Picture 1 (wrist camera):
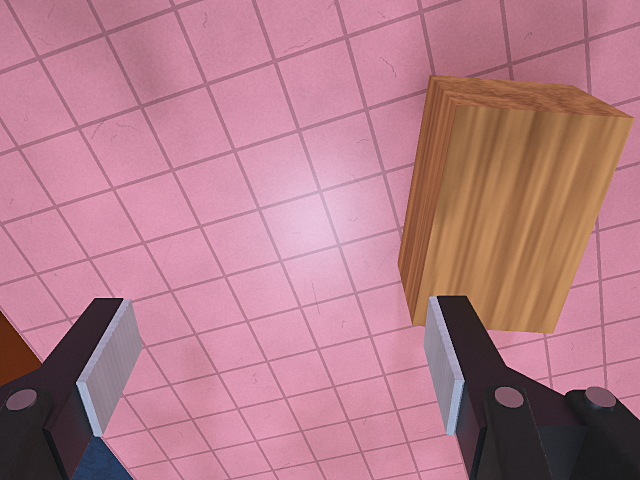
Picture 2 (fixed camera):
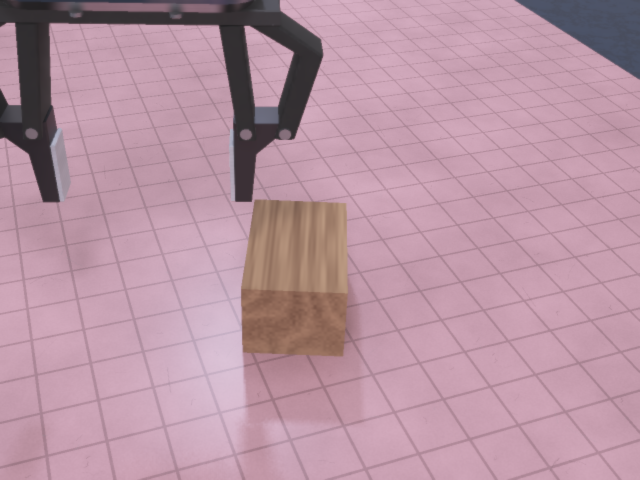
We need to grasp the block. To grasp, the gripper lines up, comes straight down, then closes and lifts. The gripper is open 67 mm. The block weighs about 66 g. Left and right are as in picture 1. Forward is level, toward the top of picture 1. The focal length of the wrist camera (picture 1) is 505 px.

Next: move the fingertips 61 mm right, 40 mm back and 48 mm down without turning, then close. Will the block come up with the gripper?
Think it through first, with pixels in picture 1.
Open fingertips: [373, 326] and [562, 325]
Their height above the table: 18 mm
Way in: clear.
Between the pads: nothing. They close 4 mm to the side of it.
Answer: No

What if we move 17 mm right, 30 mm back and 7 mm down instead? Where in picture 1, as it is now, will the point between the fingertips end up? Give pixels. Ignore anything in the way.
[350, 390]
